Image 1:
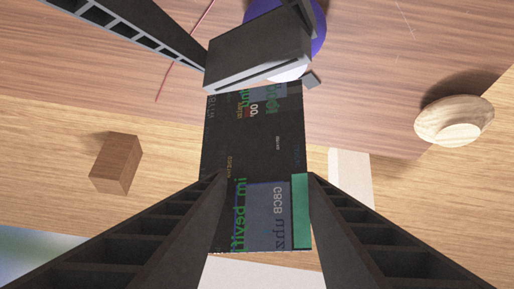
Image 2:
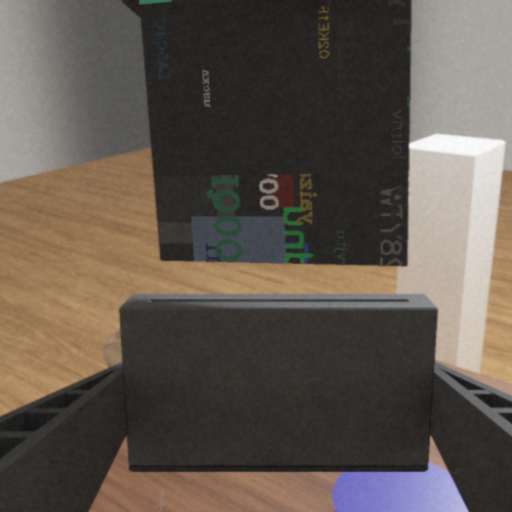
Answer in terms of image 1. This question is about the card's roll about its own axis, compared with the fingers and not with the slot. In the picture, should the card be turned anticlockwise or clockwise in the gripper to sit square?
clockwise
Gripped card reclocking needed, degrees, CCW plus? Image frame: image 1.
-16°
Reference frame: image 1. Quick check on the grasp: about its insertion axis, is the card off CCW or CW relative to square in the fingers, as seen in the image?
CCW
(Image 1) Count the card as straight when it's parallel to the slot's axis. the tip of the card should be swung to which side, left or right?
right
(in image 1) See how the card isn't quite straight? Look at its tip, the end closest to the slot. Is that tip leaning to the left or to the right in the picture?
Left
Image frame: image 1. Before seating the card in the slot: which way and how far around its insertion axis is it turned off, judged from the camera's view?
clockwise 16°
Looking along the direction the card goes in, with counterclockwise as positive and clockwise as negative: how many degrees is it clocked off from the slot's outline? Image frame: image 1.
-16°
